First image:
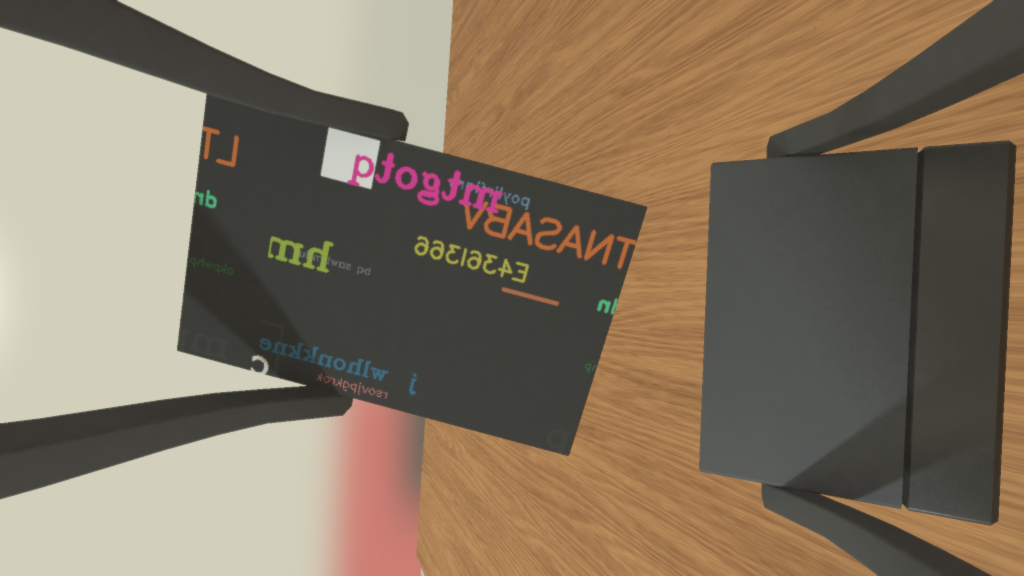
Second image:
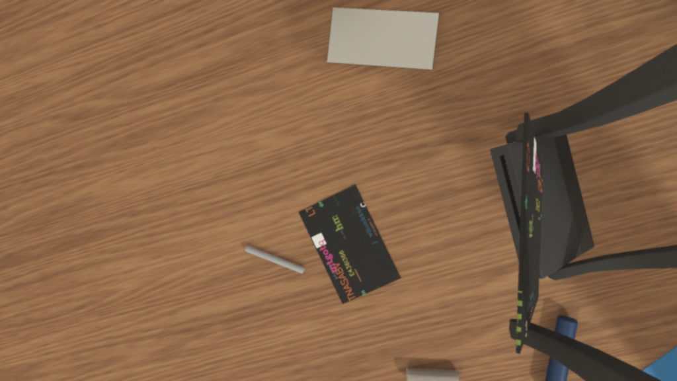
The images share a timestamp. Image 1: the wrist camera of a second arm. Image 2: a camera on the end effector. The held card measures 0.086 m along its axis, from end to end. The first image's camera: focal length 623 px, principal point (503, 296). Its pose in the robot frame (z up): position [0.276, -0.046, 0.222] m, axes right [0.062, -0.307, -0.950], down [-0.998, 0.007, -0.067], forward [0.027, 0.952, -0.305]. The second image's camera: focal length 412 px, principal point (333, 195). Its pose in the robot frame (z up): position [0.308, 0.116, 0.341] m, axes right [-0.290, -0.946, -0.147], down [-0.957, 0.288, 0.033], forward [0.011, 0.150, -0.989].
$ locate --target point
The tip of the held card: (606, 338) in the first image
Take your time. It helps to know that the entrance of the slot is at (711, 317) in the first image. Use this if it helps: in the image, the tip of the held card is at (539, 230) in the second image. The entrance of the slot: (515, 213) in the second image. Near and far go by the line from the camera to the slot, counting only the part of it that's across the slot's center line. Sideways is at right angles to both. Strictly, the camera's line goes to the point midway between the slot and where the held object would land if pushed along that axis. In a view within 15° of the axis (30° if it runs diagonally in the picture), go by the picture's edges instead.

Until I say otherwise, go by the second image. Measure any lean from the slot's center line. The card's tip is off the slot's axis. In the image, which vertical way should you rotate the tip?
Up

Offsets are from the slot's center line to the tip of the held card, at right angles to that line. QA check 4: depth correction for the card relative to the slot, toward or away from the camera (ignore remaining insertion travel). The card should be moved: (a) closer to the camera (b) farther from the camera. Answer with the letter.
b

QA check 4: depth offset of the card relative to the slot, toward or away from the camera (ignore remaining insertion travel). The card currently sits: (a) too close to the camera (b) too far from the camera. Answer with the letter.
a

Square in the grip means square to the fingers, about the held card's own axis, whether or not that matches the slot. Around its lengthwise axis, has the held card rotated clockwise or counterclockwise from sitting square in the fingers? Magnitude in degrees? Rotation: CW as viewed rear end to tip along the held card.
0 degrees

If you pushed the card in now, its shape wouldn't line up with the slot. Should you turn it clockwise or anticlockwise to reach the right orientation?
Turn it anticlockwise.

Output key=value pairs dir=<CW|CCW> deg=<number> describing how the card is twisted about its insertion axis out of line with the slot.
dir=CW deg=10

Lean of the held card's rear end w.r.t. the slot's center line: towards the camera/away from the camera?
towards

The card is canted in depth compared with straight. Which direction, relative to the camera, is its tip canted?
Away from the camera
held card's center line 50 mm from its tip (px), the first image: (364, 273)
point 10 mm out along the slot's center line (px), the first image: (664, 314)
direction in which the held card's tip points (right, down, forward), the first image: [0.97, 0.26, -0.01]
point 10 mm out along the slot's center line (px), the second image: (502, 218)
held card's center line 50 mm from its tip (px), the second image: (532, 230)
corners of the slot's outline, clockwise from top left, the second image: (498, 156), (503, 155), (532, 269), (528, 269)
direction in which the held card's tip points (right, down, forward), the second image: [0.48, 0.07, 0.87]
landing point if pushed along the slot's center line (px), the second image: (559, 220)
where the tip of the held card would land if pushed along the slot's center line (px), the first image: (682, 344)
